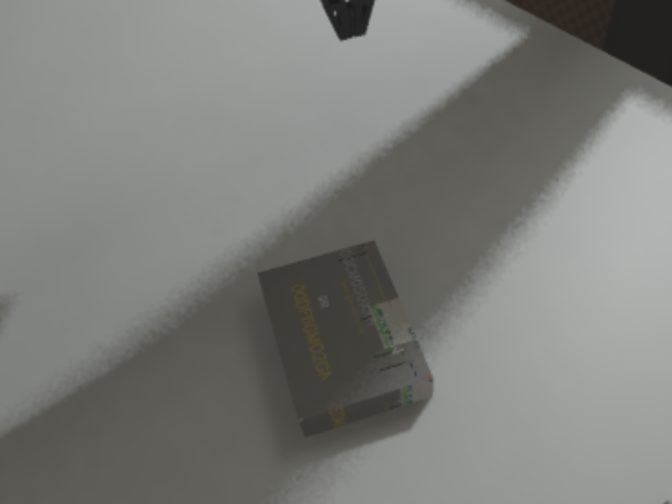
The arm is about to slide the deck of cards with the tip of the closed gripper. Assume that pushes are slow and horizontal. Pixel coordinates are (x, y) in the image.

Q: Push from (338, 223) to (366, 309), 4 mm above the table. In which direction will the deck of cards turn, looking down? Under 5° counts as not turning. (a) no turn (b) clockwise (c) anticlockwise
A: b
